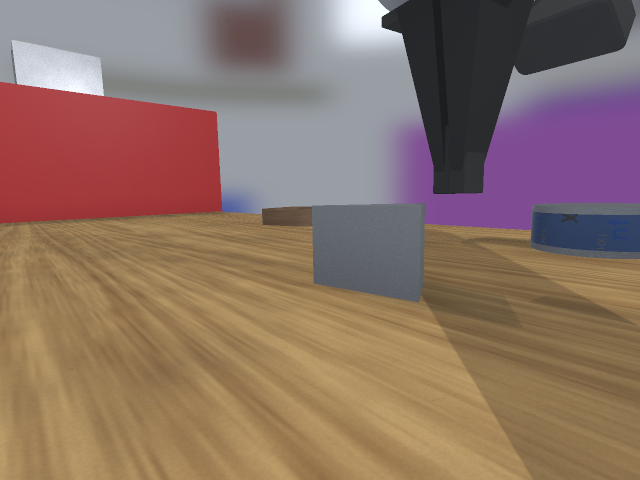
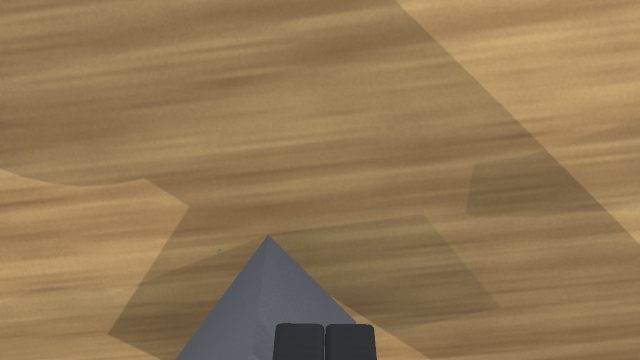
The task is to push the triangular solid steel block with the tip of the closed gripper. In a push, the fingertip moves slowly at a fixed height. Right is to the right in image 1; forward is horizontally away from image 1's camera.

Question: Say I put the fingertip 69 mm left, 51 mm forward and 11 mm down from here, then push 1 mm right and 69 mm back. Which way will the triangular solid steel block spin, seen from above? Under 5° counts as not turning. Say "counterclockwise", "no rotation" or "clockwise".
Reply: counterclockwise
